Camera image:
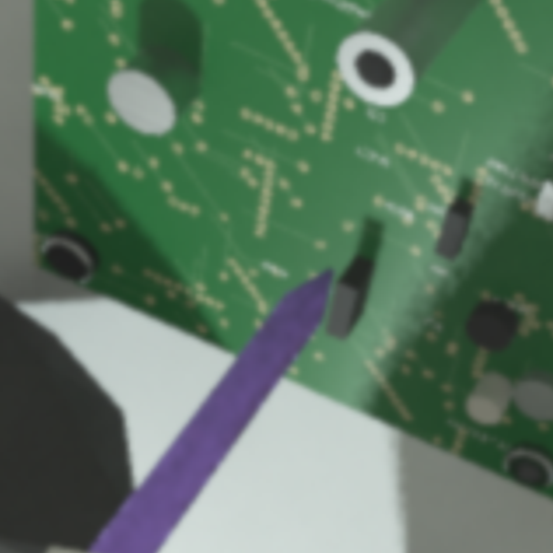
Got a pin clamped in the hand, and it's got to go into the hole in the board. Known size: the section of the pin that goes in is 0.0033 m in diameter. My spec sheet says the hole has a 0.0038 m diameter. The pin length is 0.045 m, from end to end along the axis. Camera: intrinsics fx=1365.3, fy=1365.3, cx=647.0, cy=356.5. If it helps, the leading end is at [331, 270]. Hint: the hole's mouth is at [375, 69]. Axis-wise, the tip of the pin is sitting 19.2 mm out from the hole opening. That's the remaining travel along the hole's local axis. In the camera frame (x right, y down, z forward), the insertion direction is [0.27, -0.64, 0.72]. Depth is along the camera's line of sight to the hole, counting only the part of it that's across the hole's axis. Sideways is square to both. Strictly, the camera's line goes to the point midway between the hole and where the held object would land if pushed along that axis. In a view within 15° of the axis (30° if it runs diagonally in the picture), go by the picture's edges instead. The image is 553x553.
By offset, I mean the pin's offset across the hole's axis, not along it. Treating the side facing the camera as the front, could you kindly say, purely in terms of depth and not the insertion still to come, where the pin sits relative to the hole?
Behind it
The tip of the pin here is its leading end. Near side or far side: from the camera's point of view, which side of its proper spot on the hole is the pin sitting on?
Far side
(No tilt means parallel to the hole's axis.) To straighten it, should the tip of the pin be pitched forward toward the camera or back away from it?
The tip should be pitched forward toward the camera.
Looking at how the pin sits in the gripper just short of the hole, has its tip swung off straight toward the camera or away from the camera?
Its tip has swung 3° away from the camera.
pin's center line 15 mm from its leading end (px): [238, 397]
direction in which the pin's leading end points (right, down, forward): [0.24, -0.61, 0.75]
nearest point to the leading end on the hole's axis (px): [265, 199]
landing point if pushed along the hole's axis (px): [430, 135]
